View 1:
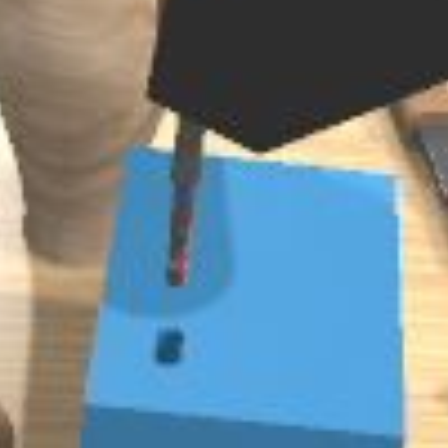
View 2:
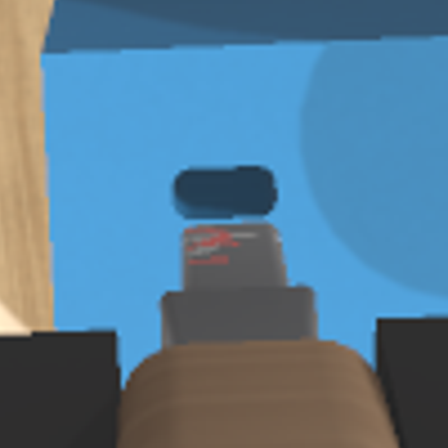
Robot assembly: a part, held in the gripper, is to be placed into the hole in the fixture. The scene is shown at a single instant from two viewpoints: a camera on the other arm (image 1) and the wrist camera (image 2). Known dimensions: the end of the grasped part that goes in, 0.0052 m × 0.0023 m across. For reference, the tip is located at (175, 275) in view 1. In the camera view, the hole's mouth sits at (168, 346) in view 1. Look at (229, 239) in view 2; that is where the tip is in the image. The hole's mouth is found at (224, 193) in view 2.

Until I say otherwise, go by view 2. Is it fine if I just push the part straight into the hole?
Yes. It's lined up and straight, so push it straight in.
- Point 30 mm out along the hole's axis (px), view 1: (189, 138)
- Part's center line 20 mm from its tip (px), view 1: (190, 129)
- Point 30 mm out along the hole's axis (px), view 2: (240, 338)
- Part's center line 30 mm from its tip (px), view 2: (249, 411)
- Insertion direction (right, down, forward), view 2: [0.02, -0.18, 0.98]
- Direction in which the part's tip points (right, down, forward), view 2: [0.02, -0.18, 0.98]
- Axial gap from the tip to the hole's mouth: 11.0 mm
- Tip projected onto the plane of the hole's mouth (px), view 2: (224, 193)
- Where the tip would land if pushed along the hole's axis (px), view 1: (168, 346)
